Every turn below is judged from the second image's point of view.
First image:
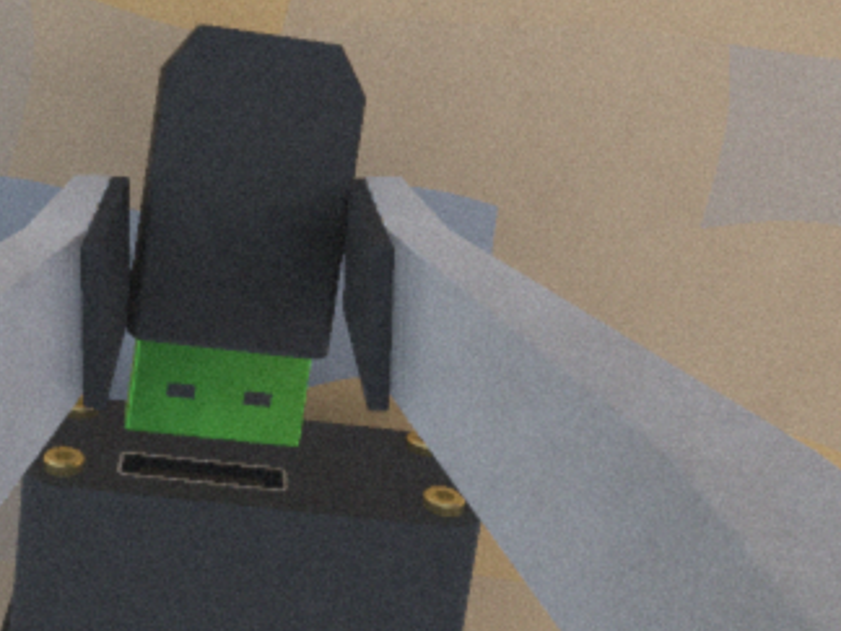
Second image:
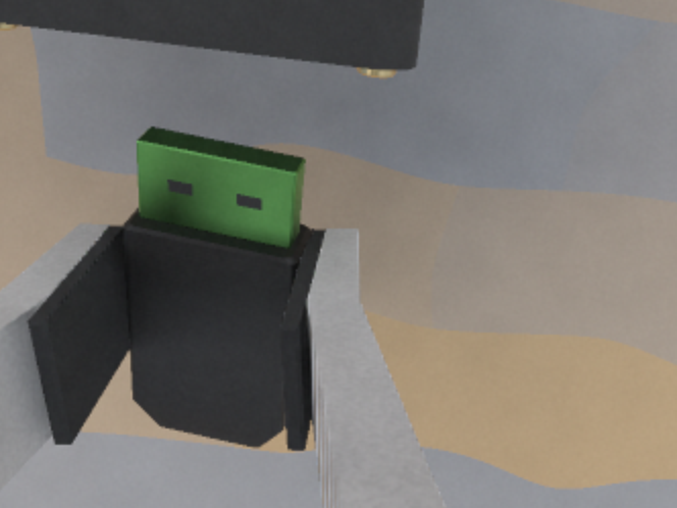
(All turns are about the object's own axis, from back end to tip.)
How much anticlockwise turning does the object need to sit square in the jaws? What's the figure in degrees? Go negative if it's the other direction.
8

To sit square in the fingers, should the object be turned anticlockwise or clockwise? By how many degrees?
anticlockwise, 8°

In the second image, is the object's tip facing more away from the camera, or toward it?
toward
